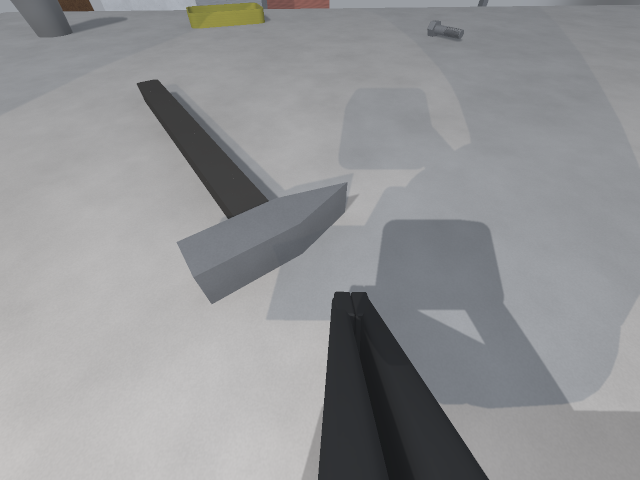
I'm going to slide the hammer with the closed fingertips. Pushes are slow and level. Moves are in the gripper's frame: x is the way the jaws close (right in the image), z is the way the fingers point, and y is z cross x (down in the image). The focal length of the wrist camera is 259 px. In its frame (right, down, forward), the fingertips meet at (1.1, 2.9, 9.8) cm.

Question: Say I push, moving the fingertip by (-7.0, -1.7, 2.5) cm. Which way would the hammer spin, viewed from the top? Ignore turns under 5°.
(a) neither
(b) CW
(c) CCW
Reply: b
